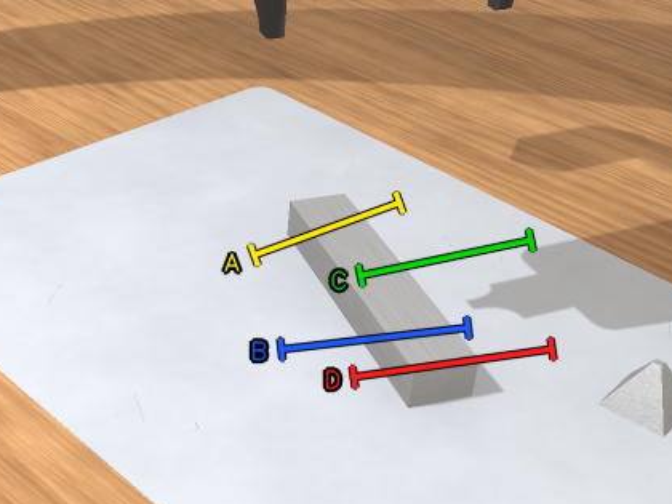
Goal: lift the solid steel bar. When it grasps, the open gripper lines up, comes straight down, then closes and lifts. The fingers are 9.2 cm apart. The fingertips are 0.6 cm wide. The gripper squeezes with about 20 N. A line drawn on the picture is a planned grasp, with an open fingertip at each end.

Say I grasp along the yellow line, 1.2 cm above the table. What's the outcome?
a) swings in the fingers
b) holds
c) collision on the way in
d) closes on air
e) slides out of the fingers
a
